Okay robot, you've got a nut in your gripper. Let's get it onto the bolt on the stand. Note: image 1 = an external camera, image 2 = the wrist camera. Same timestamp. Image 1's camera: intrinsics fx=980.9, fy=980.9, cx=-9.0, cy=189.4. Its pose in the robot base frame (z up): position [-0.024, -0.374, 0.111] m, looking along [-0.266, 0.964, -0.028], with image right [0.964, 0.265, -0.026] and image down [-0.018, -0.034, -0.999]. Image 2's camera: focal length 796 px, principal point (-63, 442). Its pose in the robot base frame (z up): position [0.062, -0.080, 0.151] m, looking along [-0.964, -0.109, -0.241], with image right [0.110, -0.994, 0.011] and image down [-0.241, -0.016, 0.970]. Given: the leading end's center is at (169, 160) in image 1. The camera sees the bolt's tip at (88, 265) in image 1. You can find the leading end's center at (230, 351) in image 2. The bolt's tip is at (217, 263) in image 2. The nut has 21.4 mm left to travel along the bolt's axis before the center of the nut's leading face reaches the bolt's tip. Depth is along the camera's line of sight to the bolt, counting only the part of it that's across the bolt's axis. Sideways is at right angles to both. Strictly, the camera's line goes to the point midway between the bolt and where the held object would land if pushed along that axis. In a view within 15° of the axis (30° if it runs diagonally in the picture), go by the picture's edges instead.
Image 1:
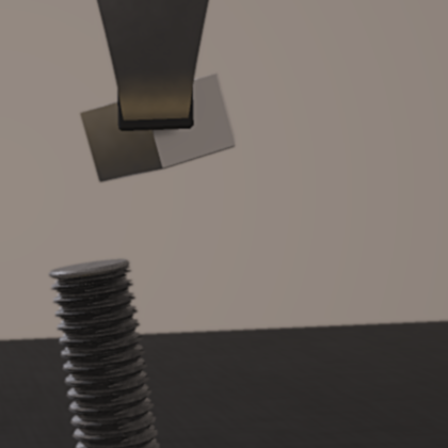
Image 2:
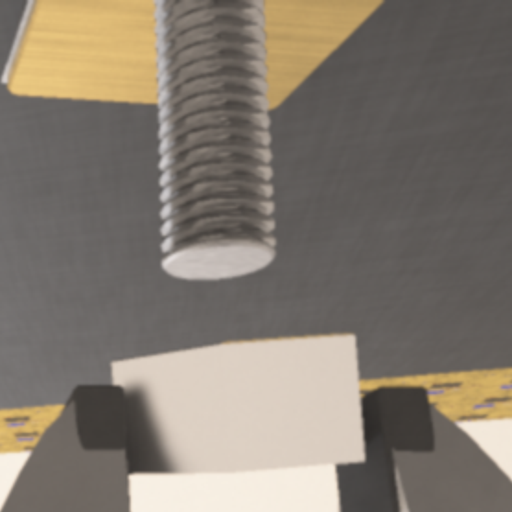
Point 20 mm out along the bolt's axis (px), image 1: (75, 181)
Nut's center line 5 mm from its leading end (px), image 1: (163, 140)
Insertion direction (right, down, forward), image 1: [0.15, 0.99, -0.01]
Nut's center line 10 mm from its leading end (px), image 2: (235, 418)
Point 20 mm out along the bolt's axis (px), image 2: (221, 372)
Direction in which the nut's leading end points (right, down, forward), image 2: [-0.08, -1.00, 0.00]
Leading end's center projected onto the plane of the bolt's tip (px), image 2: (224, 215)
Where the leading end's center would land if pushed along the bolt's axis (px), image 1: (183, 249)
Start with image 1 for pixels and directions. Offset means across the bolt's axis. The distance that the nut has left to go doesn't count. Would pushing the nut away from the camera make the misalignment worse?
Yes
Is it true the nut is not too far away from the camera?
No
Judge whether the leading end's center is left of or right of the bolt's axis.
Right
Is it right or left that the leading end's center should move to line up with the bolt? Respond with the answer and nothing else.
Left
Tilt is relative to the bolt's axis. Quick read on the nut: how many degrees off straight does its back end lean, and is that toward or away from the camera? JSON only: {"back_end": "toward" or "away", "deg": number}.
{"back_end": "toward", "deg": 5}
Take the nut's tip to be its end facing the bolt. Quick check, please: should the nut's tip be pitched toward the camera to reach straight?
Yes
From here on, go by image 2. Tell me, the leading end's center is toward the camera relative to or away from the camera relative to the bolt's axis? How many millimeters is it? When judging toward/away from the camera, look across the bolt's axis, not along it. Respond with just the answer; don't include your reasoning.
23.3 mm toward
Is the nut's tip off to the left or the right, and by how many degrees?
The left, 2°
